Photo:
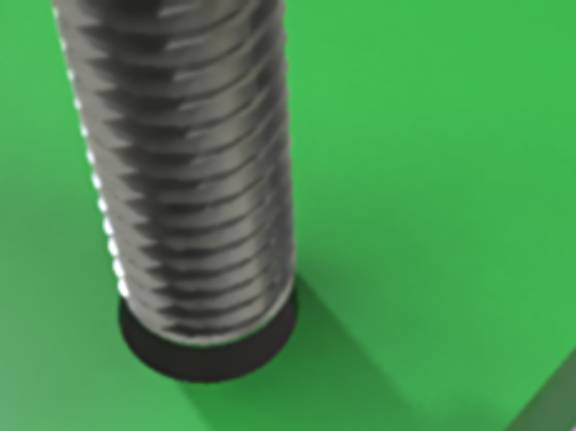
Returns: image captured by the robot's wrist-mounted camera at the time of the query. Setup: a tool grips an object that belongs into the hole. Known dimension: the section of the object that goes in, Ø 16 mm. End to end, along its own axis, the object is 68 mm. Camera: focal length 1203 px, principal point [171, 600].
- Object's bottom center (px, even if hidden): [208, 278]
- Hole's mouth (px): [207, 307]
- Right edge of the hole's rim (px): [298, 298]
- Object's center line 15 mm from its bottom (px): [191, 156]
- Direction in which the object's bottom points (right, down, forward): [0.12, 0.40, 0.91]
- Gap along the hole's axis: 2.0 mm
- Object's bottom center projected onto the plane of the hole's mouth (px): [210, 292]
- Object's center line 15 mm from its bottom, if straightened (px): [198, 155]
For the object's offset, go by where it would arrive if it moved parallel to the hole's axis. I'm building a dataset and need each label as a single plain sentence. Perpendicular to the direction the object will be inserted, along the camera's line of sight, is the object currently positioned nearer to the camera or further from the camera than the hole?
It is positioned further from the camera.
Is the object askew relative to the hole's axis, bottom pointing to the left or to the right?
Right
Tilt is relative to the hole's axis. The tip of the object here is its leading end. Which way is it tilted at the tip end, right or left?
right
